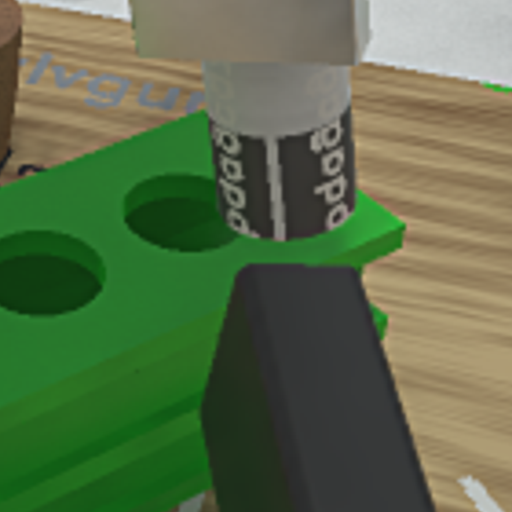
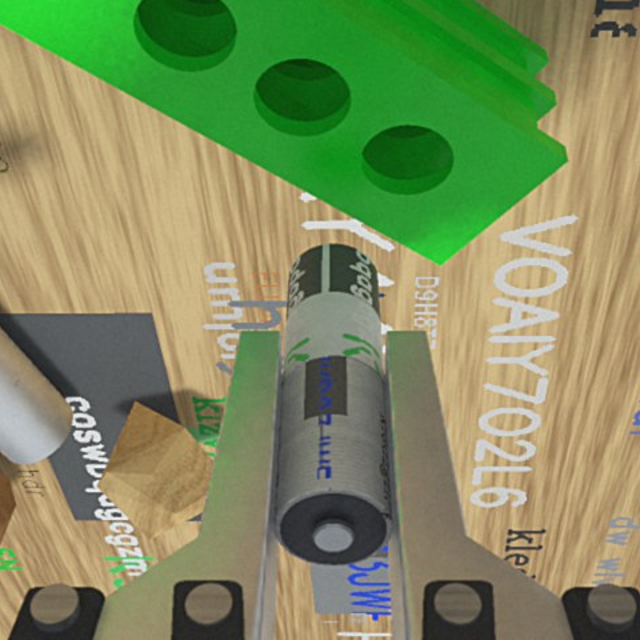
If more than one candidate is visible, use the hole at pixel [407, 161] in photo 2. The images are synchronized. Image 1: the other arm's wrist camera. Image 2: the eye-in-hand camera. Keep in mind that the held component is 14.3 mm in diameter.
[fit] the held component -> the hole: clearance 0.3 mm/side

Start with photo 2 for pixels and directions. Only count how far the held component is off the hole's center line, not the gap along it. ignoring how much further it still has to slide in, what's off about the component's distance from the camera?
it's too far
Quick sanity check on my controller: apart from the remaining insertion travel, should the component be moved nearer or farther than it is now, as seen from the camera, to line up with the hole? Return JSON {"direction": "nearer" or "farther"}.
{"direction": "nearer"}
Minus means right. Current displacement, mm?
11.7 mm
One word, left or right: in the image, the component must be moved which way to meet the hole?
right
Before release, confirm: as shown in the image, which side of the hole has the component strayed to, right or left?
Left
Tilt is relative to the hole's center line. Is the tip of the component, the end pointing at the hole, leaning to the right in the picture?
No
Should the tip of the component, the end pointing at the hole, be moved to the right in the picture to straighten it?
Yes
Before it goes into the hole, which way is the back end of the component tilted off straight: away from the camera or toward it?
The back end is tilted 11° toward the camera.
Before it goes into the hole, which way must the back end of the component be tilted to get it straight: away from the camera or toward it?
The back end must be tilted 11° away from the camera.
